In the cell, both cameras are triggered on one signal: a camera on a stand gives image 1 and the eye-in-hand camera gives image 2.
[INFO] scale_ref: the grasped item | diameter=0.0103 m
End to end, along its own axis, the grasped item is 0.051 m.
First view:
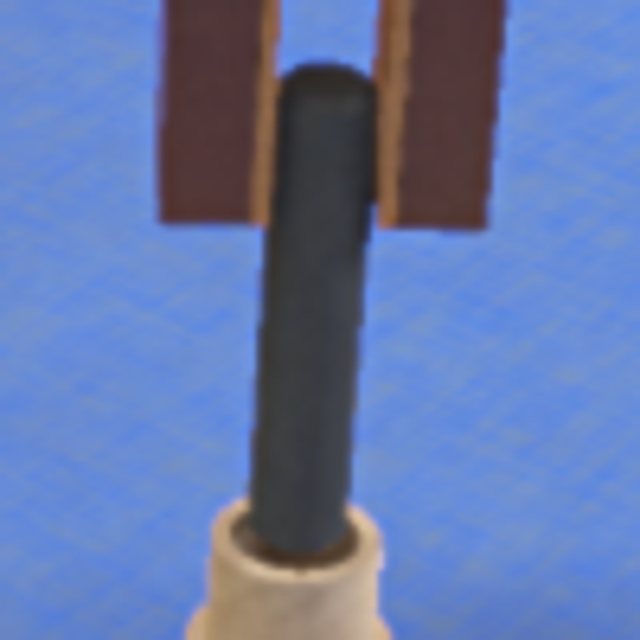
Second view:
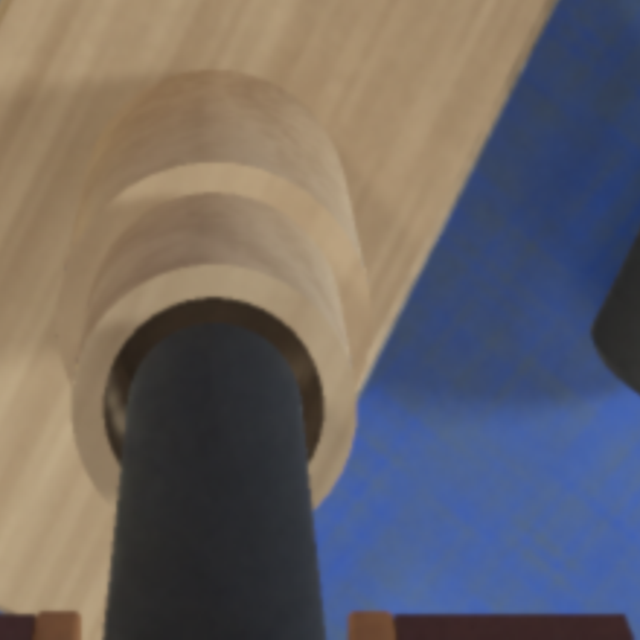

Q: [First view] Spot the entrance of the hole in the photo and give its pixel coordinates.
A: [296, 535]
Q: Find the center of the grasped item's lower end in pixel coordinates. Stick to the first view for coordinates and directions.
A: [296, 531]
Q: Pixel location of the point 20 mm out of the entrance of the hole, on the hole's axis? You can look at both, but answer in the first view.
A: [307, 363]
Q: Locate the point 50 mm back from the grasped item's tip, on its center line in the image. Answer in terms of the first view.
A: [326, 84]
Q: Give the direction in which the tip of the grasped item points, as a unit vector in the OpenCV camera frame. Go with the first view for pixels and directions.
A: [-0.05, 0.84, 0.53]
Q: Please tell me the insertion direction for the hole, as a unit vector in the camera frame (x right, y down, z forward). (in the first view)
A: [-0.05, 0.85, 0.53]
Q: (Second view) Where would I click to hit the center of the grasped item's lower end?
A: [214, 400]
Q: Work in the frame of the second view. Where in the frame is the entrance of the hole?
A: [213, 407]
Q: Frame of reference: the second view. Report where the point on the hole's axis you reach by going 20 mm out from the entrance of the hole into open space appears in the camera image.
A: [213, 597]
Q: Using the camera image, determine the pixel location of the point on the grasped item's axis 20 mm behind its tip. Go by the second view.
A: [214, 590]
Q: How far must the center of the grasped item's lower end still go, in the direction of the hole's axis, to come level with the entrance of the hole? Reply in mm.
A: 0.2 mm
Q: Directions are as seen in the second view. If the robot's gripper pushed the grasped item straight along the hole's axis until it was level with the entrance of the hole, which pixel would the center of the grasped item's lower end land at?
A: [214, 399]
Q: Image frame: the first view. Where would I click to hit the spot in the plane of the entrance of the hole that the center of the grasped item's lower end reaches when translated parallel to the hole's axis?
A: [296, 532]
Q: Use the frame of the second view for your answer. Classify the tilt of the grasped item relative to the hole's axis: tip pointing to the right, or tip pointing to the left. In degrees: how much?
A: left, 0.1 deg
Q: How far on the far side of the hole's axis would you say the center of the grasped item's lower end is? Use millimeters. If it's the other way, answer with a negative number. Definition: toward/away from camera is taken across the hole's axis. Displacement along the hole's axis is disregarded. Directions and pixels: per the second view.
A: -0.5
